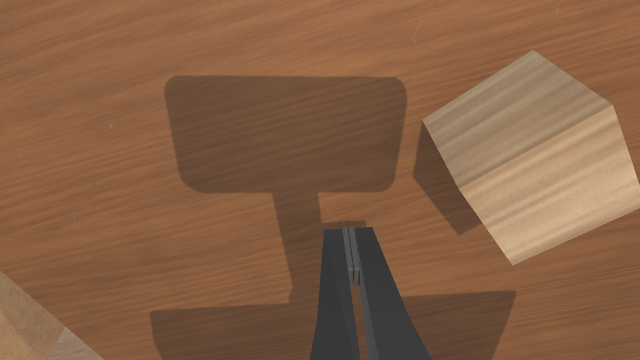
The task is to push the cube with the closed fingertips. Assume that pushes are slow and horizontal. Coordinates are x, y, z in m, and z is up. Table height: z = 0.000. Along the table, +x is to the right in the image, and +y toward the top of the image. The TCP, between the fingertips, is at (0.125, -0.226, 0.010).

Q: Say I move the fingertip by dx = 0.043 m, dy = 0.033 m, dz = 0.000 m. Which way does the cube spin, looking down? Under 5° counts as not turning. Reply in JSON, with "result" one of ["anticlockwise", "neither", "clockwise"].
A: {"result": "neither"}
